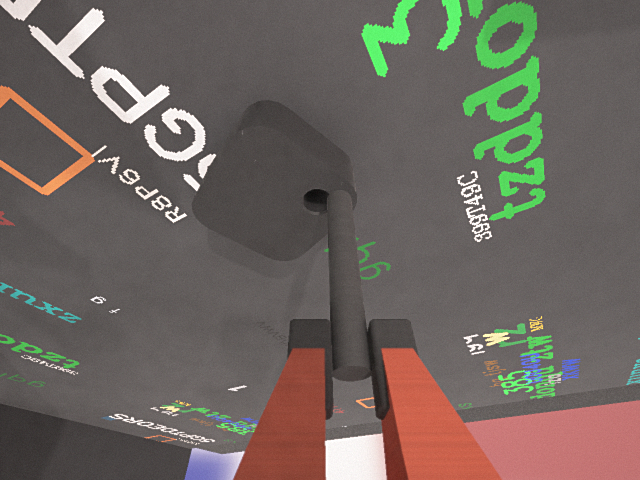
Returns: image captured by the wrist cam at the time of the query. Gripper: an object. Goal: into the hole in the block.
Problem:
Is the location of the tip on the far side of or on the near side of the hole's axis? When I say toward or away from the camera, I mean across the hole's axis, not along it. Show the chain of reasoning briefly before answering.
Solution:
Tip at (339, 200), hole at (317, 202)
Gap along the axis ≈ 6.3 mm
Pushed straight in, it lands at (338, 189)
Its miss has a component of 11.7 px to the near side
Scale that way ≈ 2.07 px/mm
Offset = 11.7 / 2.07 = 5.7 mm
Answer: Near side

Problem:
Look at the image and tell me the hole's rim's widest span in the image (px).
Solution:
29 px

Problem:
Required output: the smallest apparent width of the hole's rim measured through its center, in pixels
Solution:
23 px

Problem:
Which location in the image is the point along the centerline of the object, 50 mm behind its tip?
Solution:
(348, 323)

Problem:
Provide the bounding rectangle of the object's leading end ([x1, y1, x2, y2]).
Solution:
[327, 190, 351, 209]

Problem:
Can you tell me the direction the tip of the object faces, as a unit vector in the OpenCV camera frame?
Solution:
[0.00, -0.71, 0.70]

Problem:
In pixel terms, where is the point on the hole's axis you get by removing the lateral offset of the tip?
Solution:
(317, 212)
